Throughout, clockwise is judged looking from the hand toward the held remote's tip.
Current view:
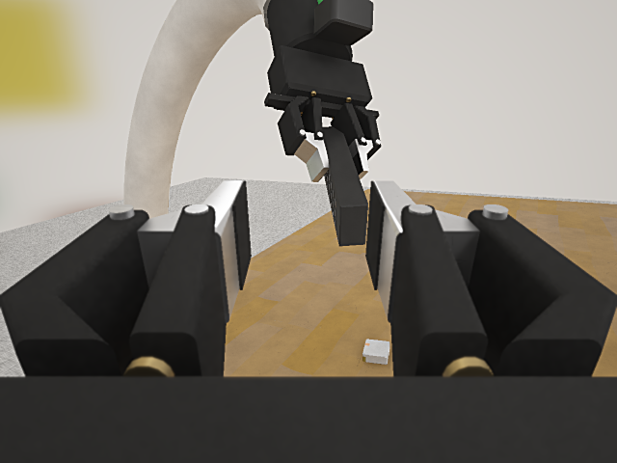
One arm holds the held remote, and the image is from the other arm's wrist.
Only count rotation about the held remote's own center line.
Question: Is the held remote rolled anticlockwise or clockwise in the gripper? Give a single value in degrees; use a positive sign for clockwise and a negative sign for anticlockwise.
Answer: +18

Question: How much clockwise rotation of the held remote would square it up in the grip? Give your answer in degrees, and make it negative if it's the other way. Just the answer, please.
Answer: -18
